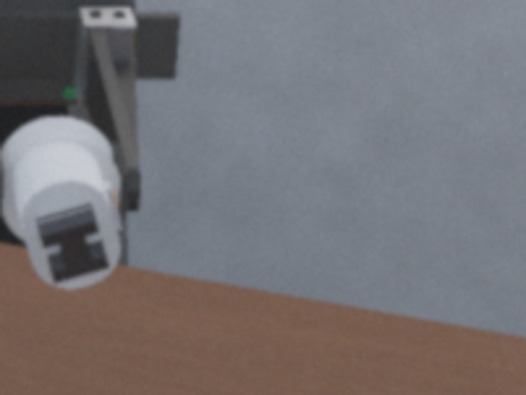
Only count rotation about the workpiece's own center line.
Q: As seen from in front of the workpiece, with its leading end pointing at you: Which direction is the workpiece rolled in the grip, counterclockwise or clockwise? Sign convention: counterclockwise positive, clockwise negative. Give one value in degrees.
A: 18.2
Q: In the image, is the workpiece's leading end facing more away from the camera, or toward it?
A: Toward
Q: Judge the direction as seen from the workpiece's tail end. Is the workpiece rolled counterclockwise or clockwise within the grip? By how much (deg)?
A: Clockwise, 18.2°
